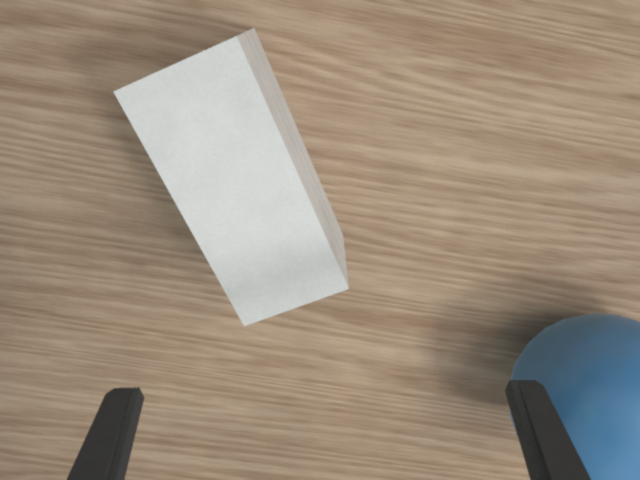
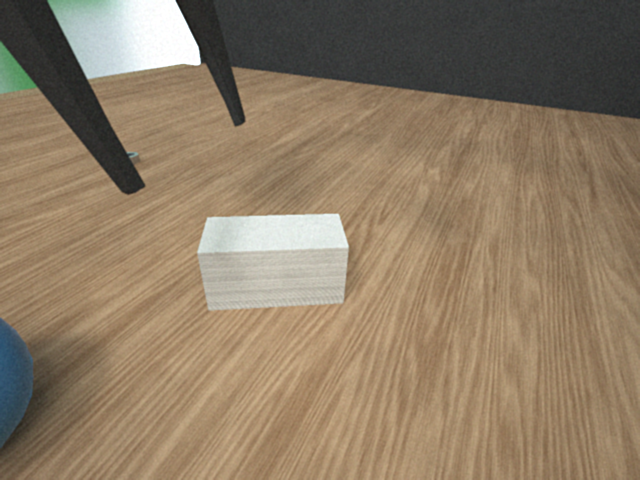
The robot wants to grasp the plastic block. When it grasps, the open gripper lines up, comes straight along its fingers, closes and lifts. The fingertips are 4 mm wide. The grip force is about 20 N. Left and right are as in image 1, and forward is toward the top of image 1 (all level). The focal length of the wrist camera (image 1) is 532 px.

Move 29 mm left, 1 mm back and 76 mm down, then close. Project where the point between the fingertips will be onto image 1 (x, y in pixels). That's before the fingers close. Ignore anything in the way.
[240, 246]

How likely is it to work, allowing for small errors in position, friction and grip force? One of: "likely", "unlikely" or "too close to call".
likely
